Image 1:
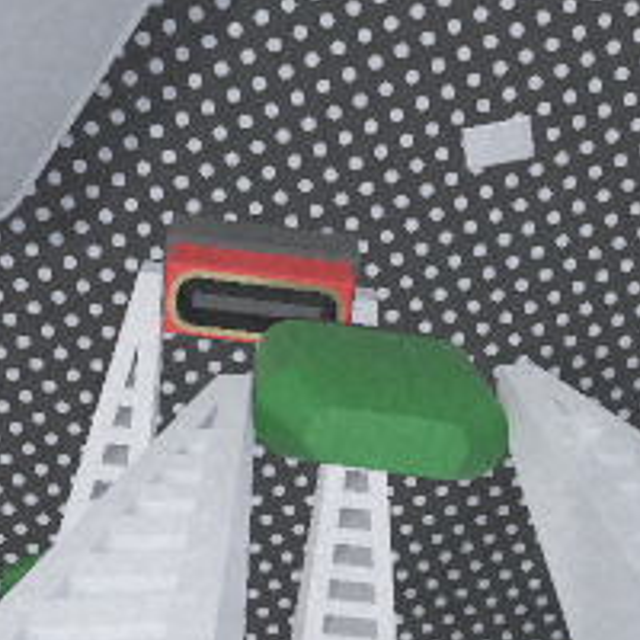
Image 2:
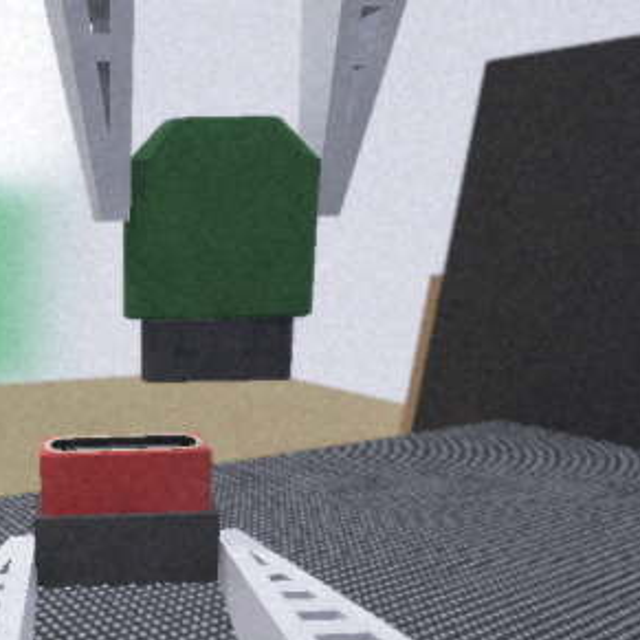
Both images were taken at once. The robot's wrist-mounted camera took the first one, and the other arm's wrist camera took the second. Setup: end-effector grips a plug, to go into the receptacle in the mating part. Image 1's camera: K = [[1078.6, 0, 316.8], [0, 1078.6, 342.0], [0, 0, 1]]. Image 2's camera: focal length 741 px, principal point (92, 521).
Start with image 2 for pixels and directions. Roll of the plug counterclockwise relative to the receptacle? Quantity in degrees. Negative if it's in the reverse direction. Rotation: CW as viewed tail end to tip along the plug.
-1
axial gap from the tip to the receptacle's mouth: 11 mm

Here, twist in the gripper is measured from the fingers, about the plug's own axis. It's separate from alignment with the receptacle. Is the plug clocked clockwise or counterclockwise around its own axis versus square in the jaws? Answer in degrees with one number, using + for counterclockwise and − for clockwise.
-11
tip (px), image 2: (215, 379)
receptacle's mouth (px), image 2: (123, 442)
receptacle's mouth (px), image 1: (257, 308)
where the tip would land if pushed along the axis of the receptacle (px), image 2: (213, 440)
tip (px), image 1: (359, 348)
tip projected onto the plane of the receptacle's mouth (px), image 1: (355, 323)
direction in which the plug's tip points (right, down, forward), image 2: [0.02, 0.96, 0.27]
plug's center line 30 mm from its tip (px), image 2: (220, 187)

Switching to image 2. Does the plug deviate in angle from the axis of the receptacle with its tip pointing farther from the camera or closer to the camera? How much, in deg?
closer, 6°

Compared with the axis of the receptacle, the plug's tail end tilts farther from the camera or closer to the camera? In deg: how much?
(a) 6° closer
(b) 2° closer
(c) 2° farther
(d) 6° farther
d
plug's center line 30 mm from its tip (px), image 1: (379, 415)
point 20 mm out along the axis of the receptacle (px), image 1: (252, 356)

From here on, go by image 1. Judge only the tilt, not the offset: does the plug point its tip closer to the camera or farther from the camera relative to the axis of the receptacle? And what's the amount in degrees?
farther, 6°

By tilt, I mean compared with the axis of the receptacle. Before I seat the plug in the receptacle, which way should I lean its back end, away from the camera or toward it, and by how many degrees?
Away from the camera, by 6 degrees.
